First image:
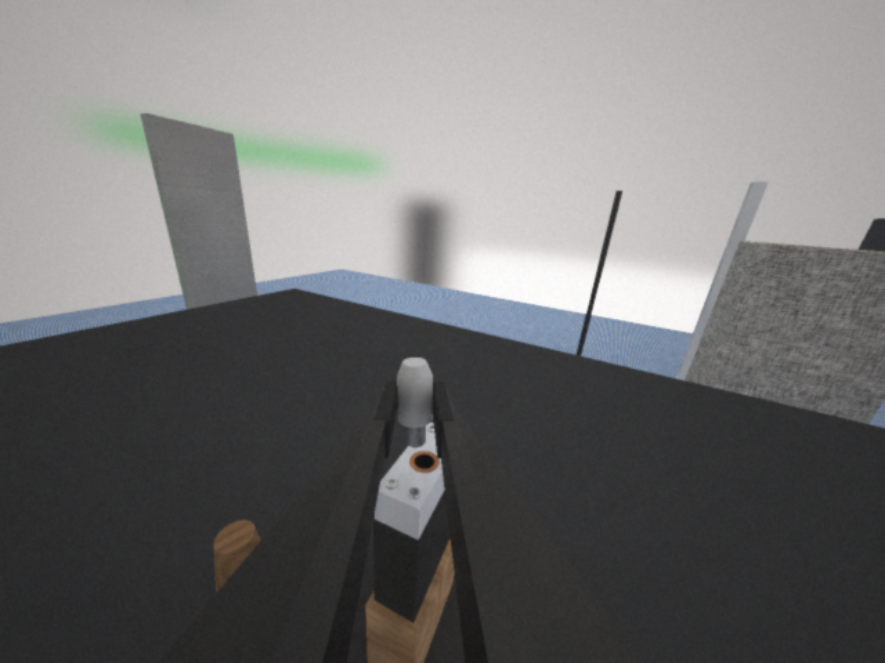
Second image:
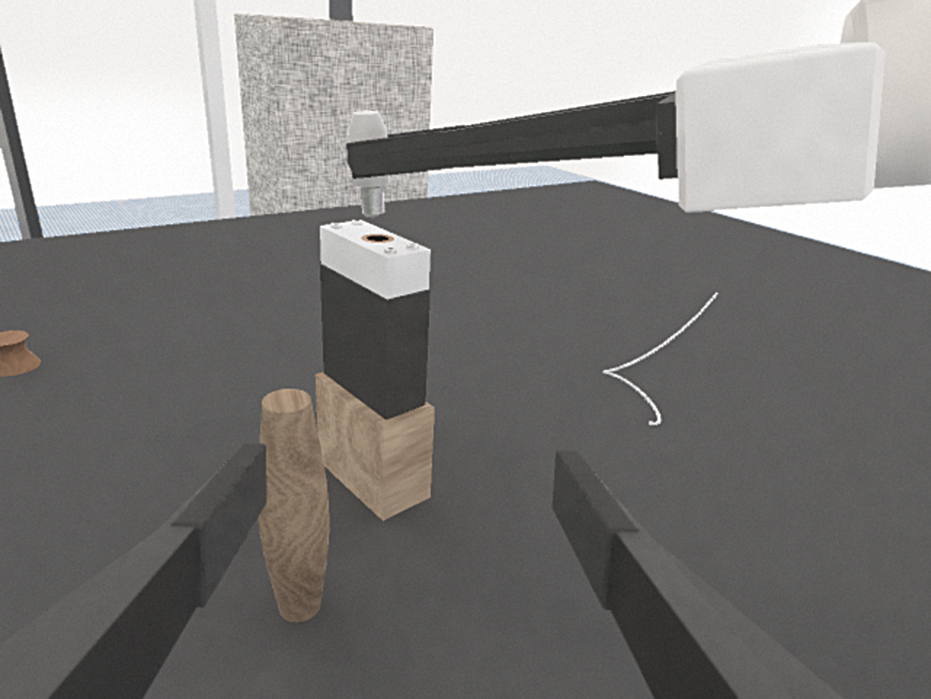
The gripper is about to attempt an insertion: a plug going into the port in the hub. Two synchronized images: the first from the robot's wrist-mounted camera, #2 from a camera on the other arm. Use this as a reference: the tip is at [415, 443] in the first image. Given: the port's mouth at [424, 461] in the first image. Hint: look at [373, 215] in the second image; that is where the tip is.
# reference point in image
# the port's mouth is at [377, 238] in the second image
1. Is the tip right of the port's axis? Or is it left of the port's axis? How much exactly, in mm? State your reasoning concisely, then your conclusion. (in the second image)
Tip at [373, 215], port at [377, 238]
Gap along the axis ≈ 11.5 mm
Pushed straight in, it lands at [373, 241]
Its miss has a component of 3.8 px left
Scale that way ≈ 2.28 px/mm
Offset = 3.8 / 2.28 = 1.7 mm
Final answer: left, 1.7 mm
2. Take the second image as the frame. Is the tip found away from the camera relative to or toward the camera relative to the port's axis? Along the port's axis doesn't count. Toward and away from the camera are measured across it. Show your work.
The second image: tip at [373, 215], port at [377, 238]
The first image: tip at [415, 443], port at [424, 461]
Let g be the gap along the axis, d the offset away from the second image's camera, and s the offset to the right in the second image
s ≈ -1.7 mm
In the second image it looks 9.8 mm out along the axis: 0.96 g + 0.29 d = 9.8
In the first image it looks -4.6 mm across the axis (right is positive): 0.85 d + 0.53 s = -4.6
Solving: g = 11.5 mm, d = -4.4 mm
Final answer: toward
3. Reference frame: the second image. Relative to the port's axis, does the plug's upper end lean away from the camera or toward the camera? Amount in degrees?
toward, 1°
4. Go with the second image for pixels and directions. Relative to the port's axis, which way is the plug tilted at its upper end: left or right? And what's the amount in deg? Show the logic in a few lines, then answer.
Tip at [373, 215]
30 mm back along its center line: [368, 143]
If it were straight, that would be at [374, 143]
The difference has a component of 5.7 px left
At about 2.46 px/mm, that's 5.7 / 2.46 = 2.3 mm
Its upper end leans asin(2.3 / 30) = 4° that way, so its tip points right
Final answer: left, 4°
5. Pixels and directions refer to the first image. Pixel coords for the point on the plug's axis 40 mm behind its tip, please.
[414, 366]
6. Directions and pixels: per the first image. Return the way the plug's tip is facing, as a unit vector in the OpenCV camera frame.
[-0.01, 0.95, 0.31]
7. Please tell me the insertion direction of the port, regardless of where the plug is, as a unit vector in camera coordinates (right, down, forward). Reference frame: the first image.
[-0.07, 0.93, 0.36]
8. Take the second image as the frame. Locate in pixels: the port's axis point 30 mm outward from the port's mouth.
[377, 169]
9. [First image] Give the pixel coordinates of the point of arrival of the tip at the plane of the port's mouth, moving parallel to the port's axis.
[414, 462]
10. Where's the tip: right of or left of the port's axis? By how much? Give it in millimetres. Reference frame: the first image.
left, 4.6 mm
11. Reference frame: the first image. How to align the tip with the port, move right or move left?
right
